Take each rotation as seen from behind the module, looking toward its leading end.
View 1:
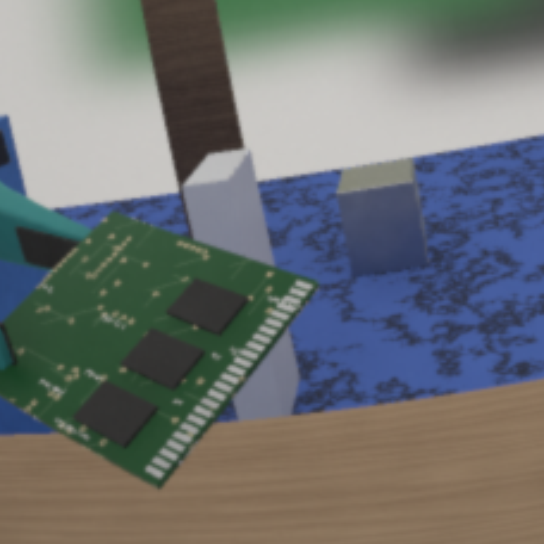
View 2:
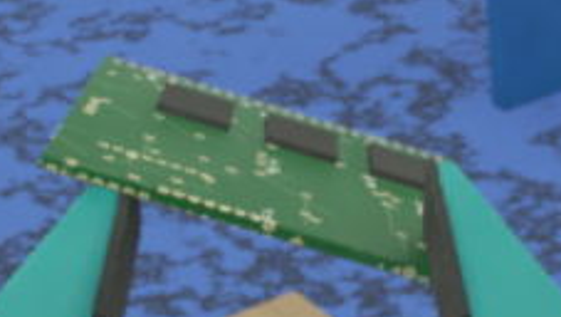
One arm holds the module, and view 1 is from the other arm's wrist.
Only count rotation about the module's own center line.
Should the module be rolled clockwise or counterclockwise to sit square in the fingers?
counterclockwise
